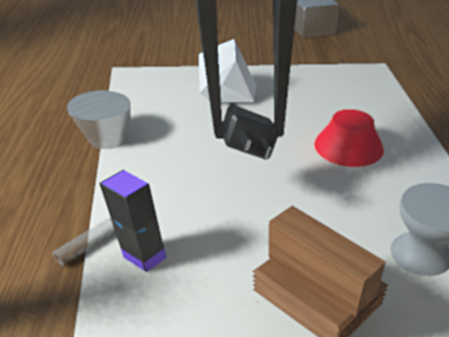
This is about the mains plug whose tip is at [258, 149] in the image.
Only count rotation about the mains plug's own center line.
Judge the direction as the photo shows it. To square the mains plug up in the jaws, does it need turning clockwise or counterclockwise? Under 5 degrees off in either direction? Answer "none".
Counterclockwise
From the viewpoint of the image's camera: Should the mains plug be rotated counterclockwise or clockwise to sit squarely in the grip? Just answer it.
Counterclockwise
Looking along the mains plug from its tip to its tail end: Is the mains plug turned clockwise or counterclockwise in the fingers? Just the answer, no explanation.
Clockwise
